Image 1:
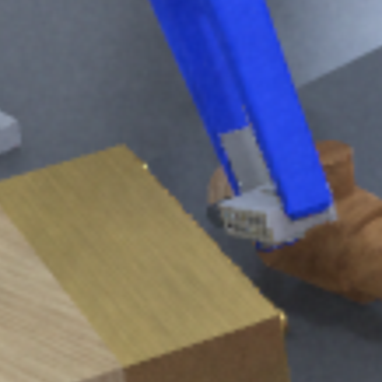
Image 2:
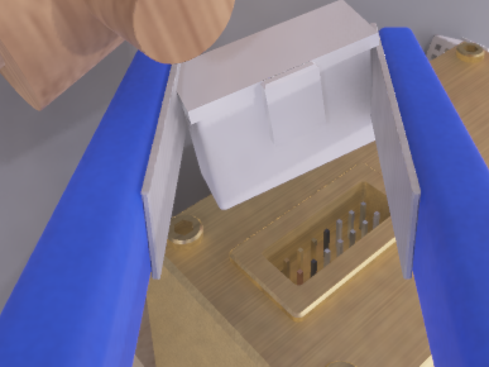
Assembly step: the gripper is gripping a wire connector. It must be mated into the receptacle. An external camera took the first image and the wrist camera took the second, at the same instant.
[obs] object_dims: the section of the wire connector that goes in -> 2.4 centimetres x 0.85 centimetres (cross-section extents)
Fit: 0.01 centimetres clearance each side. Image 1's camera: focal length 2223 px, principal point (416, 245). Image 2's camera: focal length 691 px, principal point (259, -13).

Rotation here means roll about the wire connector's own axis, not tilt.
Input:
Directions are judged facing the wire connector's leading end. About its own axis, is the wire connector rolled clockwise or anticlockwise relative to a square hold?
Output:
clockwise

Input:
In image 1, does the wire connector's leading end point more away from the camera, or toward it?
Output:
toward

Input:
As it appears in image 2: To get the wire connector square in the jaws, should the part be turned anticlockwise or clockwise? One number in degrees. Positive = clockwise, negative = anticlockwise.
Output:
25.3

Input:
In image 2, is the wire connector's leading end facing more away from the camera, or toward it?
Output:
away

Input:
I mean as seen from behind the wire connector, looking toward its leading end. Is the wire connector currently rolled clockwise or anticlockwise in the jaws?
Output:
anticlockwise

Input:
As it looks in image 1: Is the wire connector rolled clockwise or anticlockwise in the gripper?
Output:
clockwise
